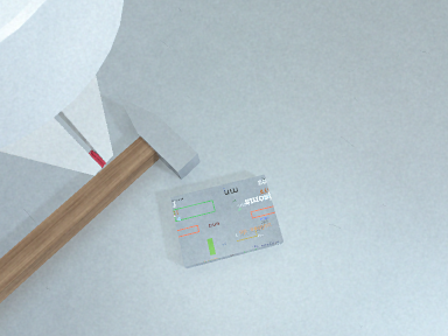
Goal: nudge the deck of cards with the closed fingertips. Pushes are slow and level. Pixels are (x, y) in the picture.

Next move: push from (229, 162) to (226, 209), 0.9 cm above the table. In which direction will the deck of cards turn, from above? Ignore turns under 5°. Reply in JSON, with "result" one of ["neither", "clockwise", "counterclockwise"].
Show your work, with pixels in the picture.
In the picture, it goes mostly down.
The center of mass is at (226, 220).
The push's line passes through the center of mass.
Pushing down, through the center of mass, slides it with almost no turn.
Answer: {"result": "neither"}
